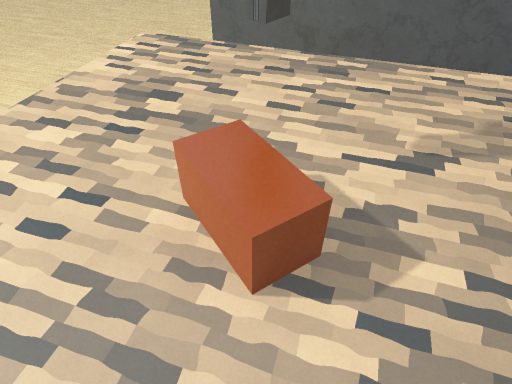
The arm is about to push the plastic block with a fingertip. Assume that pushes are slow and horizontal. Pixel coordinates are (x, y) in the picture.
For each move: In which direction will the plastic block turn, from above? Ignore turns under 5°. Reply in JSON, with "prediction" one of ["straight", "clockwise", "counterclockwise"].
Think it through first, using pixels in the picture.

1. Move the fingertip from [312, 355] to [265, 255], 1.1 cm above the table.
Center of mass: [245, 197]
Looking along the push, its line passes 0.1 cm left of the center of mass.
That leaves almost no lever to turn it.
Answer: {"prediction": "straight"}
